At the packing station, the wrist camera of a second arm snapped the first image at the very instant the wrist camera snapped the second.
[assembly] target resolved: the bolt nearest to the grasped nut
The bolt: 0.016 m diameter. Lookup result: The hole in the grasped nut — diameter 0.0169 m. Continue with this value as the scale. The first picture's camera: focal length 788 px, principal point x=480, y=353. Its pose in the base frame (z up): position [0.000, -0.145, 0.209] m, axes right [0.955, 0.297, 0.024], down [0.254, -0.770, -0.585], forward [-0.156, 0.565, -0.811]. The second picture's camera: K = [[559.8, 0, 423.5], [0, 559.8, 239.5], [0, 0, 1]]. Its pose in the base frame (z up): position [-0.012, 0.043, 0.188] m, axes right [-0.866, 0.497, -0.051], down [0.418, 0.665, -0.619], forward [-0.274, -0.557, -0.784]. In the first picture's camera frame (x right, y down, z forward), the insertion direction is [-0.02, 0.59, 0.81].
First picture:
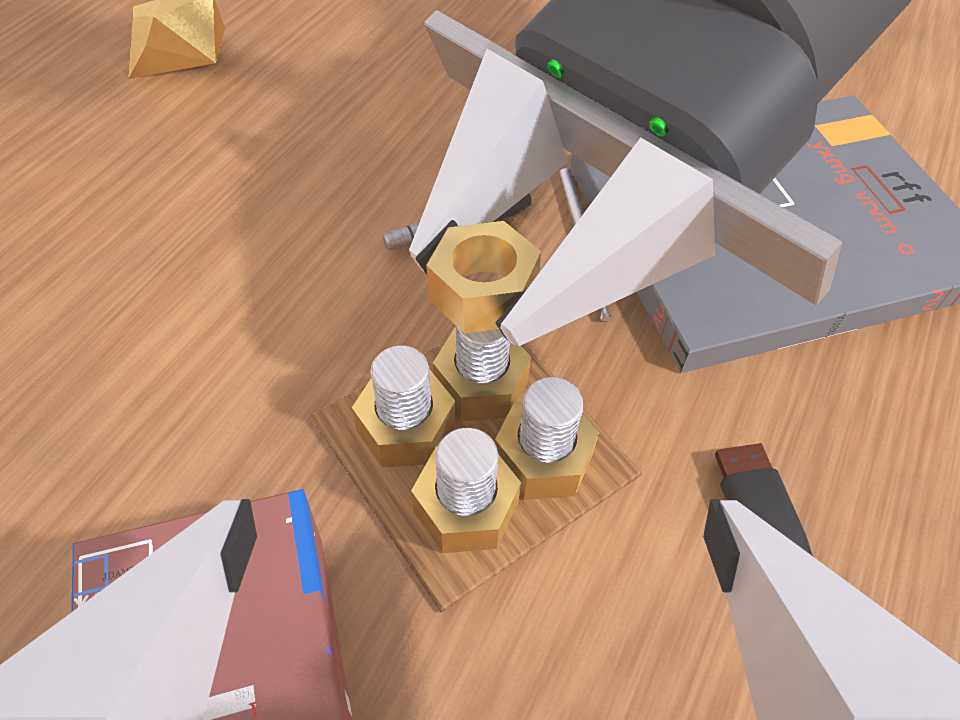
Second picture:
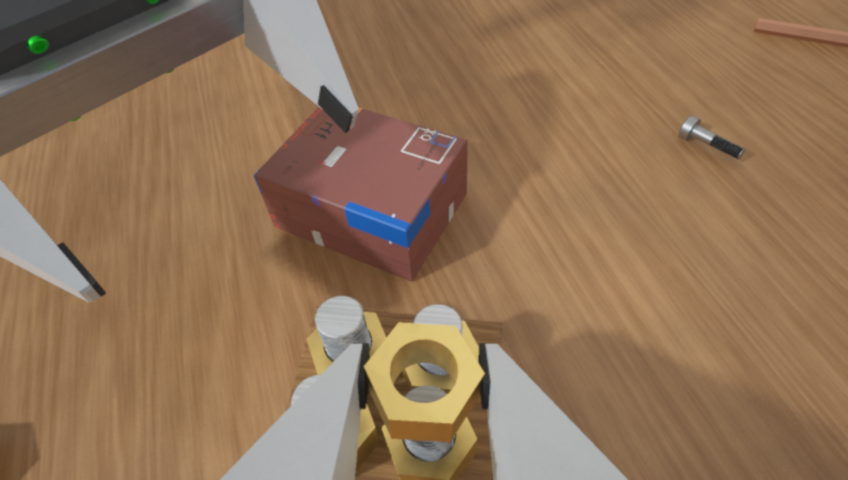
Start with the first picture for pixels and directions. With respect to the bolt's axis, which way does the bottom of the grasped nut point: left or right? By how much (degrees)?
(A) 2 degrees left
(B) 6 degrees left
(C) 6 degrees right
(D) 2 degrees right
D
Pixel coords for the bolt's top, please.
x=483, y=321
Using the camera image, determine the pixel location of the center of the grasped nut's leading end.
x=484, y=294
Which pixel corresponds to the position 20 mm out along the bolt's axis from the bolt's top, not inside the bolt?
x=486, y=274
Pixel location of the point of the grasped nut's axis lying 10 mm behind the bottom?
x=484, y=268
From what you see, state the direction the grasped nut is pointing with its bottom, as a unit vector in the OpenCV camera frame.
[0.01, 0.62, 0.79]
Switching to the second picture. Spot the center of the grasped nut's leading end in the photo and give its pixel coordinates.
x=424, y=392
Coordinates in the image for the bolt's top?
x=426, y=410
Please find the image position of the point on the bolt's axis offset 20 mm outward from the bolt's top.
x=422, y=380
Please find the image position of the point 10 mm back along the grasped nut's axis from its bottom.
x=424, y=376
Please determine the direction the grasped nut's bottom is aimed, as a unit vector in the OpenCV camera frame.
[0.00, 0.62, 0.79]
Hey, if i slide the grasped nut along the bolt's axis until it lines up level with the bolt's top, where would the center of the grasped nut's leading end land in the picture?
x=426, y=409
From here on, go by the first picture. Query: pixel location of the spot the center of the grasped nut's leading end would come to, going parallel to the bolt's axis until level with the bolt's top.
x=483, y=322
